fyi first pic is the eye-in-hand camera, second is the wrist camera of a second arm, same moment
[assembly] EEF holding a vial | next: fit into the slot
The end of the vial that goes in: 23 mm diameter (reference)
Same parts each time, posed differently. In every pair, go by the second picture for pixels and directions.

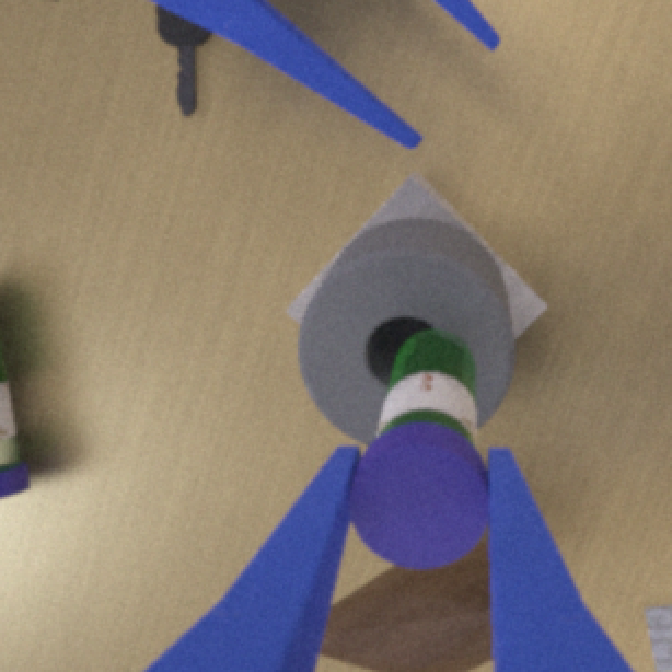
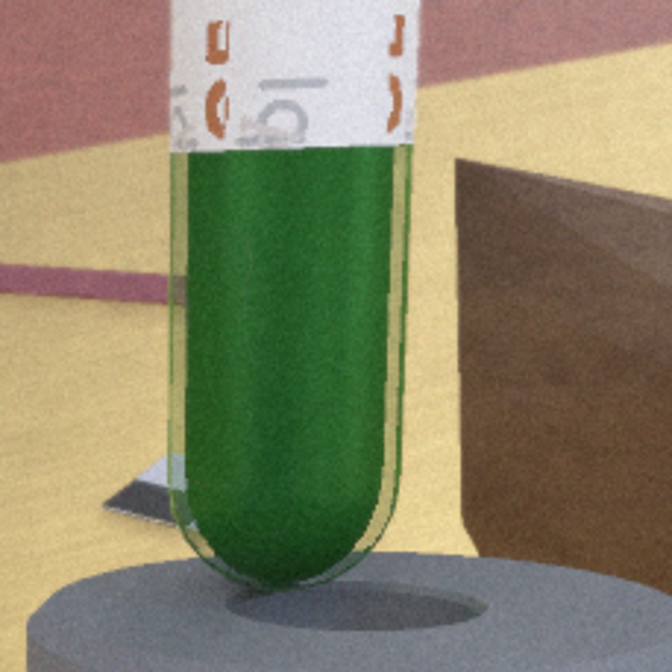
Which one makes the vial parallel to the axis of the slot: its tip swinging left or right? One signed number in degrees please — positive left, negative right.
0

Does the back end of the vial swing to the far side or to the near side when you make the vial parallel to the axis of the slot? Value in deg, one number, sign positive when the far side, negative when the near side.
0

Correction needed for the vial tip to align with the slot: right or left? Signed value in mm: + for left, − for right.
-7

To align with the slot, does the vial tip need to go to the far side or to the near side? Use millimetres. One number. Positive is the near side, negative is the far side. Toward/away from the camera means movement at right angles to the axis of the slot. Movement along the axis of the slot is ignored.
6
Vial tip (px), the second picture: (280,588)
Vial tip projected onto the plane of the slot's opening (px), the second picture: (280,592)

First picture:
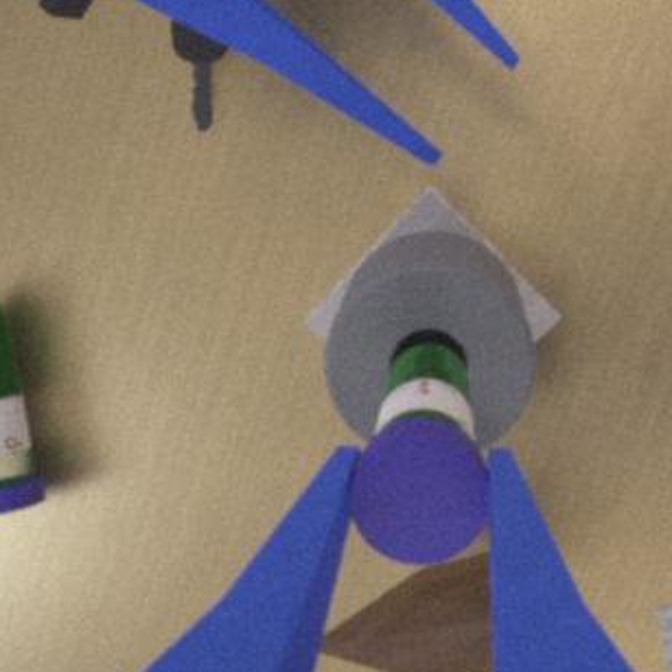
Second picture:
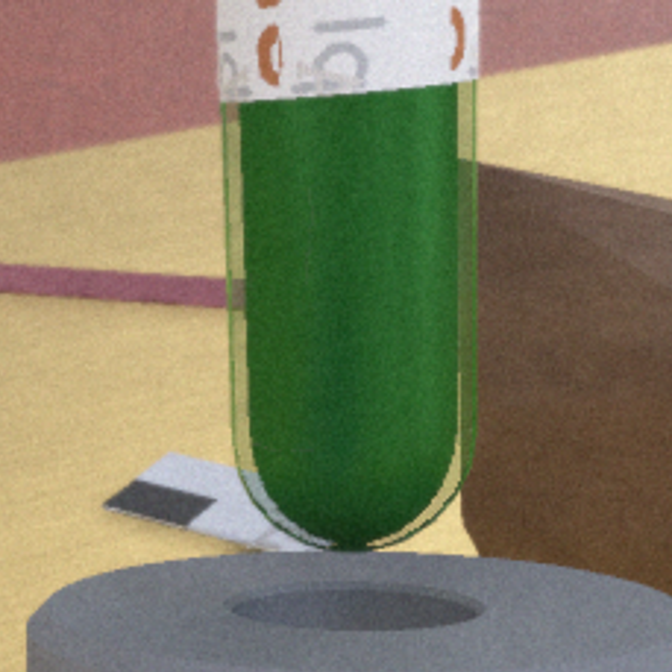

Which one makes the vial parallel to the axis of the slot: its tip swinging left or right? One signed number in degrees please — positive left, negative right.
3

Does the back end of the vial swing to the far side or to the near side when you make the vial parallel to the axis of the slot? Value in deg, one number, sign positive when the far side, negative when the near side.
3

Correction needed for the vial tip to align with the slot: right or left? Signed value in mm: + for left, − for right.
0

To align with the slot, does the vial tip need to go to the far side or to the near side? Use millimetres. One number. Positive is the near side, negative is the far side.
0
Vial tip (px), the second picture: (354,548)
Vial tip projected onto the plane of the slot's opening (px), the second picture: (352,604)

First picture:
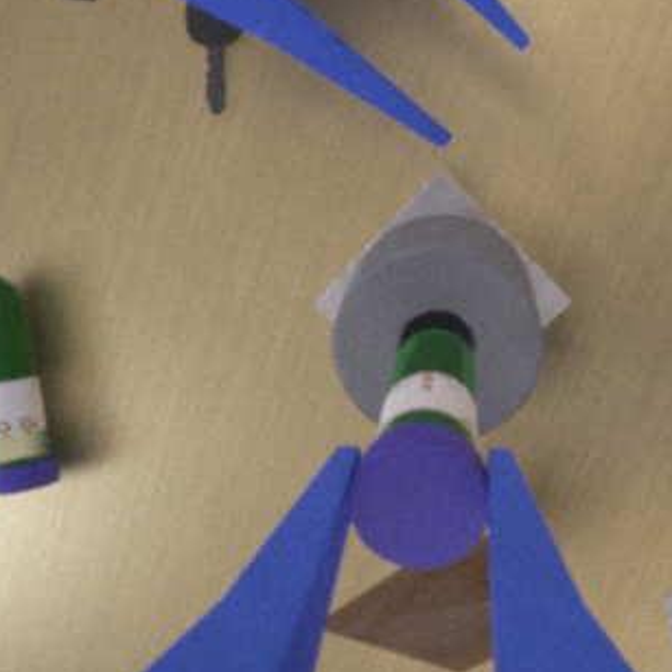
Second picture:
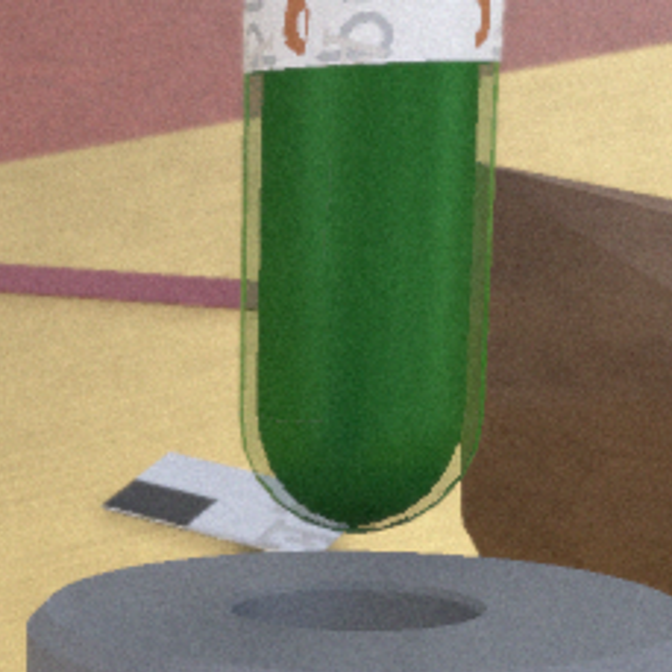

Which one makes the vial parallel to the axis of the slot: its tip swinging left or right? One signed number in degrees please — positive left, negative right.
0

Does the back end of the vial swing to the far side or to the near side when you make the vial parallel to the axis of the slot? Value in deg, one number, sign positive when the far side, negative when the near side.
0

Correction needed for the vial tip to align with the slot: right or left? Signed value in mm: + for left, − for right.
0

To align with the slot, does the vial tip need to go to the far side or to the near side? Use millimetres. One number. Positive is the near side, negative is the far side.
0
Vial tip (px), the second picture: (356,529)
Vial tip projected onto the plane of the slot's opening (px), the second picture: (353,604)

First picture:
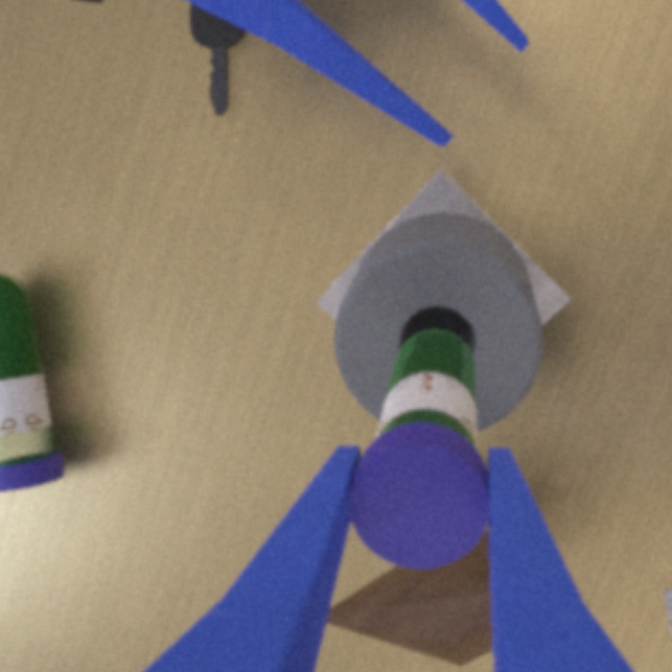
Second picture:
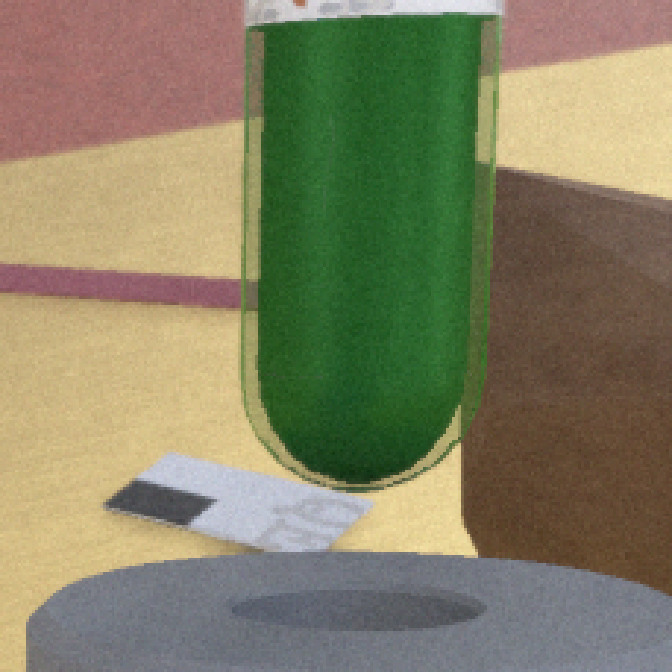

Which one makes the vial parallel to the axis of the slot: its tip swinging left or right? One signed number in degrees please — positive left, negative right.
0

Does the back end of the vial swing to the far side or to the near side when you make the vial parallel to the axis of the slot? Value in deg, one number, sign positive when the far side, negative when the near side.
0

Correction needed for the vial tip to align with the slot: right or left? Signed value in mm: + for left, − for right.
0

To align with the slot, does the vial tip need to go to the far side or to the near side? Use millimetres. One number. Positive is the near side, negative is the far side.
0
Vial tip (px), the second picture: (357,489)
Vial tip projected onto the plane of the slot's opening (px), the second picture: (353,604)

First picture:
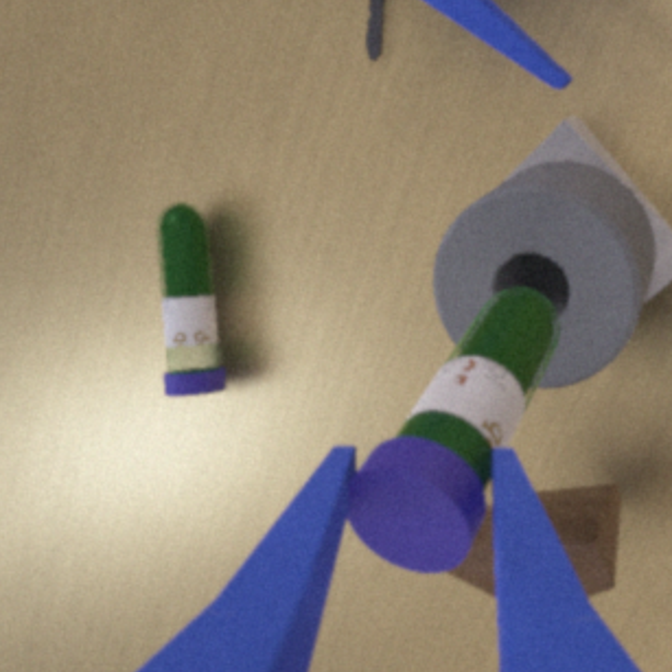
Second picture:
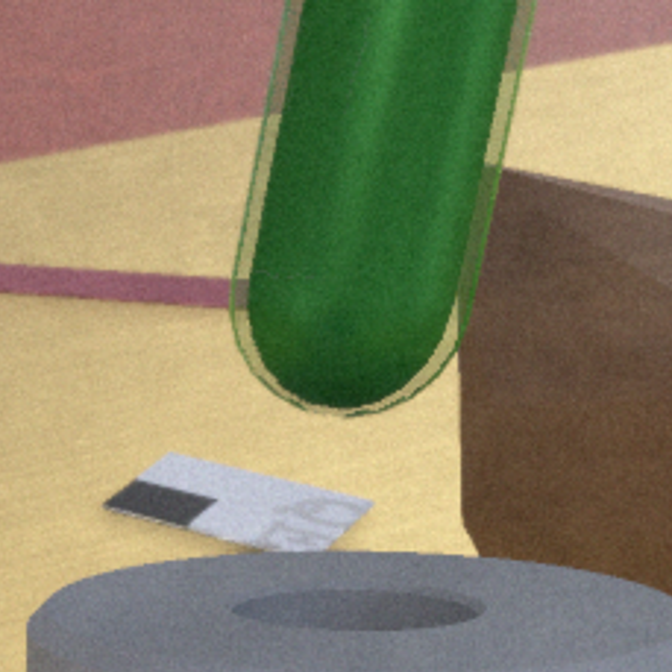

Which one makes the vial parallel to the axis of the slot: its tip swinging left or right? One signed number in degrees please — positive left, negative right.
-10

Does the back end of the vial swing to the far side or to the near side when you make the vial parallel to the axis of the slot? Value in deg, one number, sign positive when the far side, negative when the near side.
-7

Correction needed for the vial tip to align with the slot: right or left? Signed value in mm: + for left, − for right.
-3

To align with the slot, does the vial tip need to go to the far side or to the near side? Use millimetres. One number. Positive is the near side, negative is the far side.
2
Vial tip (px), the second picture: (325,414)
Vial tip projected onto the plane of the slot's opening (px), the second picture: (320,600)
